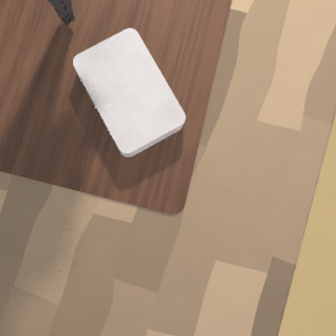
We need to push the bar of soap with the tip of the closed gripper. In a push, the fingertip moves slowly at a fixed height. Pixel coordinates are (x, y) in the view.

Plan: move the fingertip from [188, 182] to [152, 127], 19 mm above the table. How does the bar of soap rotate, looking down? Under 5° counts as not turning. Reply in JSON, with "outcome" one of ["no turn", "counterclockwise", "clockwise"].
{"outcome": "no turn"}
